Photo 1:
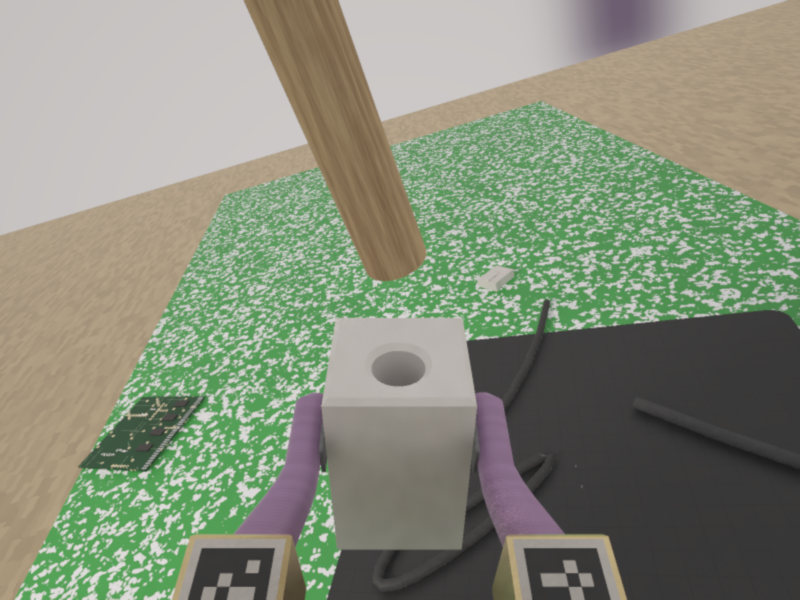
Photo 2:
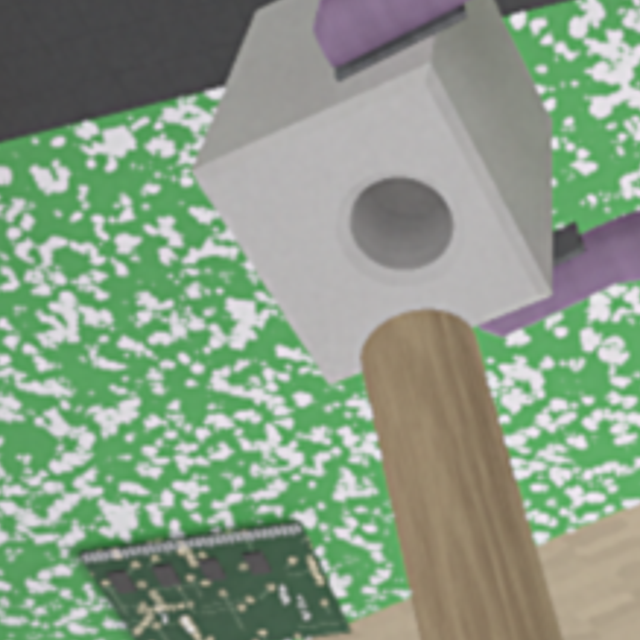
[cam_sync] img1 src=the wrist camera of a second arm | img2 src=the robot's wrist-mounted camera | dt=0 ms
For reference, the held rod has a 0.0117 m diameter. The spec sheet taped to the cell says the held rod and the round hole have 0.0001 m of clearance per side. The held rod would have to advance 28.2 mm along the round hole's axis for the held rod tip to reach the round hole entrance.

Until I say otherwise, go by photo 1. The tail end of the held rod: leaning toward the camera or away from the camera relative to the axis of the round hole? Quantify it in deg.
toward, 6.5°
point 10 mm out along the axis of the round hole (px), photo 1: x=398, y=326
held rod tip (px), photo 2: x=419, y=352
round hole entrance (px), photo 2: x=400, y=230

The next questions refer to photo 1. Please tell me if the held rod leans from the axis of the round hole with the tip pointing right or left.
right

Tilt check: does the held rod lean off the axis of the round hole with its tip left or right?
right
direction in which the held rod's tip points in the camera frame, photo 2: [-0.23, -0.75, 0.62]
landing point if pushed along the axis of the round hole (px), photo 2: x=435, y=219
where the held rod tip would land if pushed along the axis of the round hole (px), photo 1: x=396, y=376
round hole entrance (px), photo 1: x=398, y=363

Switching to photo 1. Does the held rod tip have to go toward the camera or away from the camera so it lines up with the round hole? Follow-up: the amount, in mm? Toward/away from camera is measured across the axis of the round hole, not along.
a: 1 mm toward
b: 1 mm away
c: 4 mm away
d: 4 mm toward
c

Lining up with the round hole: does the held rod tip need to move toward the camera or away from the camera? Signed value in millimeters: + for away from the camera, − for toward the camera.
4
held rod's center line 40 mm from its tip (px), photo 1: x=306, y=36
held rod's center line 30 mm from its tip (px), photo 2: x=479, y=593
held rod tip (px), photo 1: x=395, y=259
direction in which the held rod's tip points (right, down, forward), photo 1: [0.30, 0.73, 0.61]
